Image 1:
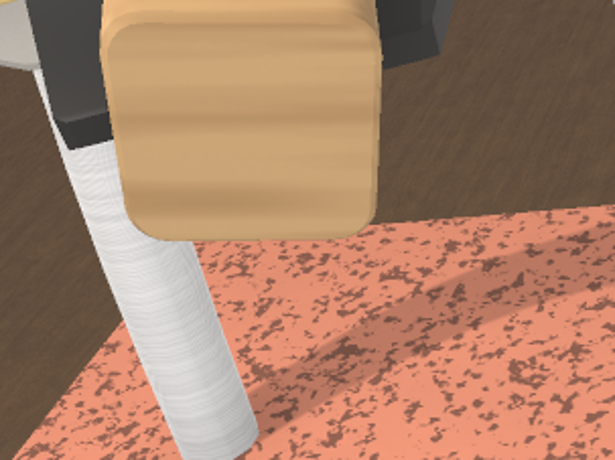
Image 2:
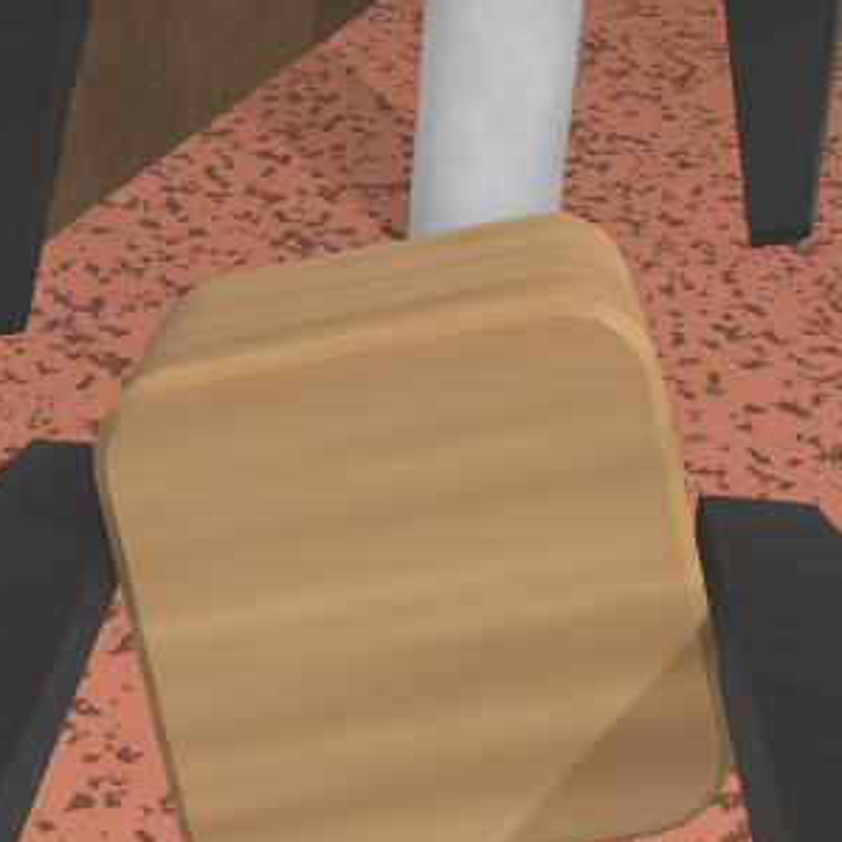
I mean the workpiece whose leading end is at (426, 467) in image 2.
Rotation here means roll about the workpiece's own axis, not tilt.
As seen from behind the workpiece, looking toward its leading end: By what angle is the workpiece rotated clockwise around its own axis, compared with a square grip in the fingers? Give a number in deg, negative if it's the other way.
-16.1

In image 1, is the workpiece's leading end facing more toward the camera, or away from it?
Toward

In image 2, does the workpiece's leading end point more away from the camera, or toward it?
Away
